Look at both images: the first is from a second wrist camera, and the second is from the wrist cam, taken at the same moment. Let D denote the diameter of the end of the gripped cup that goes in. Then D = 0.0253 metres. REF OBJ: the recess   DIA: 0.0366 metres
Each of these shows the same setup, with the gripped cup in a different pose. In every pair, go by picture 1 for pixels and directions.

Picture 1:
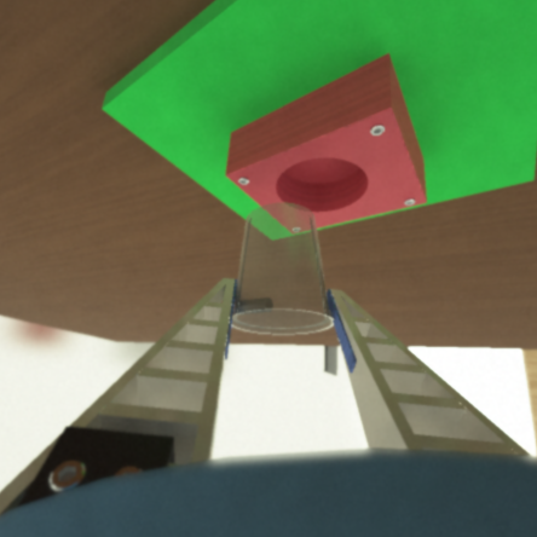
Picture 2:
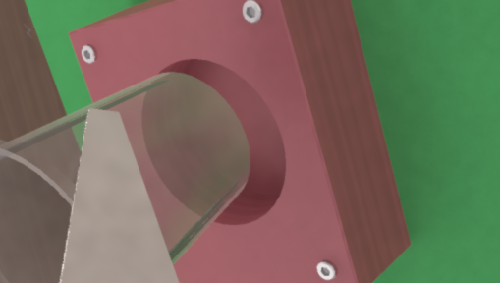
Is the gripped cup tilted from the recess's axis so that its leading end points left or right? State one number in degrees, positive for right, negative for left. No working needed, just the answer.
-4
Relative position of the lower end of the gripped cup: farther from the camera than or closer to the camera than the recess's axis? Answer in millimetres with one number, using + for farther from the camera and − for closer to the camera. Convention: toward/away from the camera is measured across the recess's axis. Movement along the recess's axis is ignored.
-9.8

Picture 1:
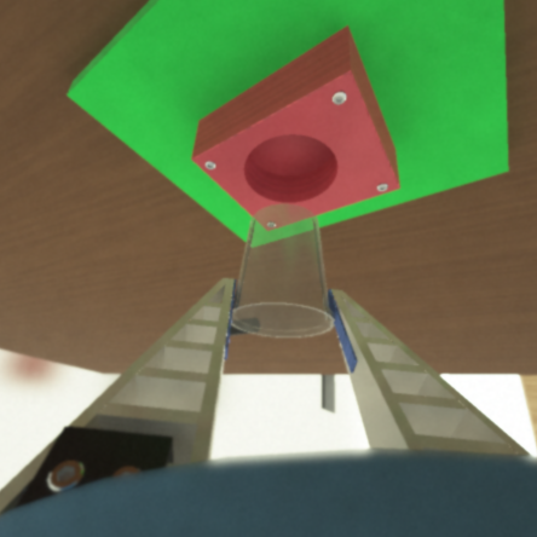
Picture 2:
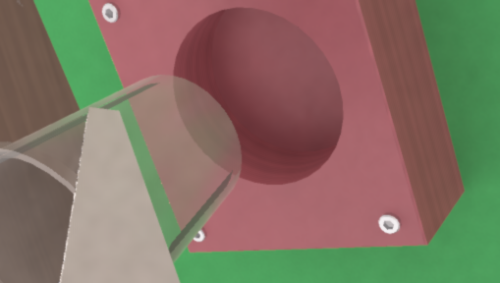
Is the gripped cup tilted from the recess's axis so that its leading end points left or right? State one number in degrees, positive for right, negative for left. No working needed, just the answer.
0
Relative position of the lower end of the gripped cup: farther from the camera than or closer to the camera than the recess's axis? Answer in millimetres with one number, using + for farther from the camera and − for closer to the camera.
2.4

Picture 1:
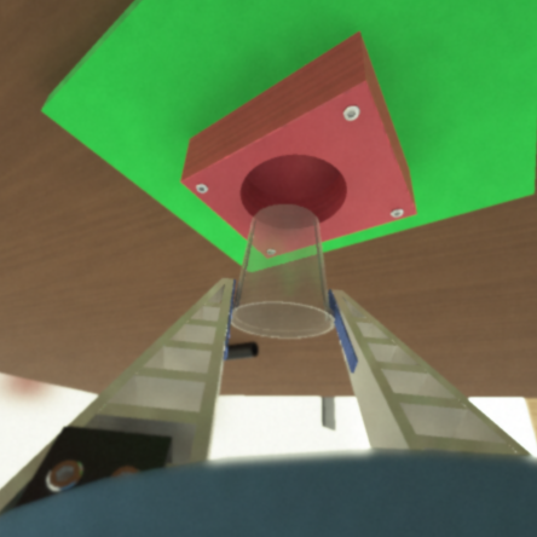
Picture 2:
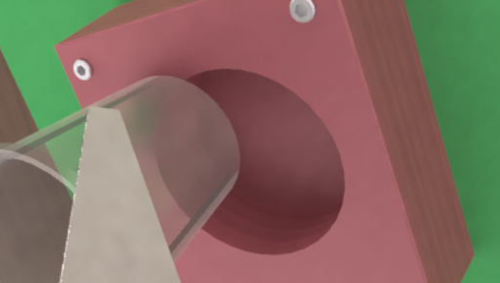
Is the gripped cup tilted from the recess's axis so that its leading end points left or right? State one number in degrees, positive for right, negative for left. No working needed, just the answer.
0
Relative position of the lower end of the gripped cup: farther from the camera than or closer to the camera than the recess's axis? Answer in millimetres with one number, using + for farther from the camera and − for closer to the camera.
11.7

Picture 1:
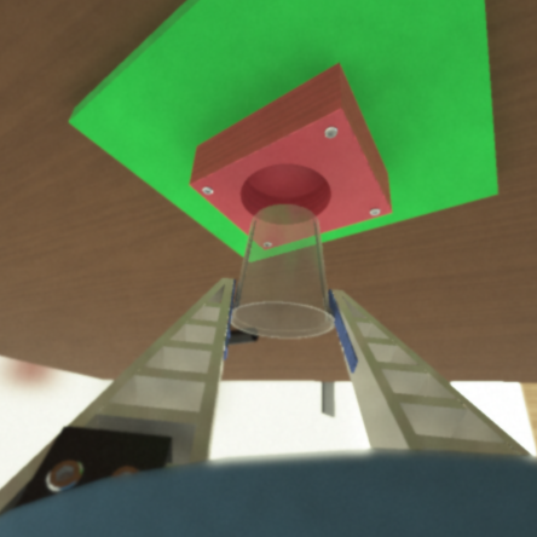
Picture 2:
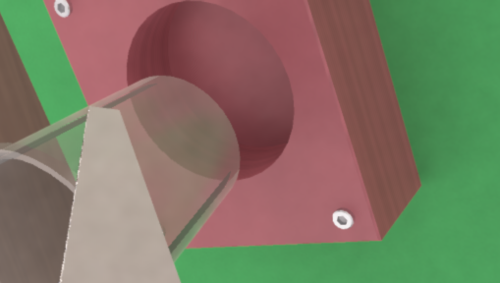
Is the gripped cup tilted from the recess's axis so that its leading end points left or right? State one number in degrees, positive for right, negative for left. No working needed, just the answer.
0
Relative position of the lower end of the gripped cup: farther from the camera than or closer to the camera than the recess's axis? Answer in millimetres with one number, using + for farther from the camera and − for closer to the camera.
-4.0

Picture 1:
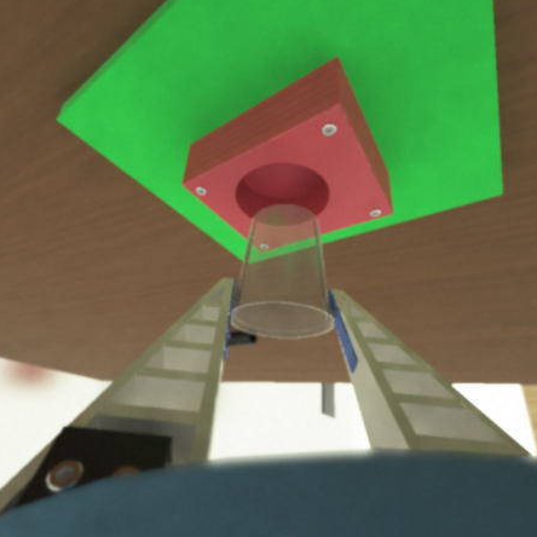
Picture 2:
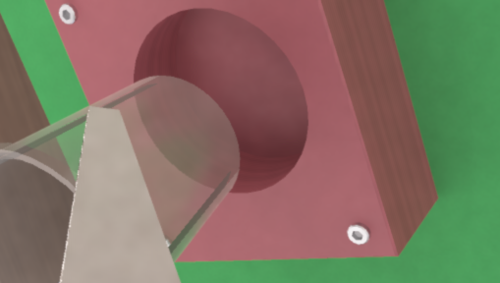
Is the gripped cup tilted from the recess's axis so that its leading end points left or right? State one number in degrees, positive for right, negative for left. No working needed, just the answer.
0
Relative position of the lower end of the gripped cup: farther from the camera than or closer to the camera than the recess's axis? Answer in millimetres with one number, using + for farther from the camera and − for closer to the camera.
0.3
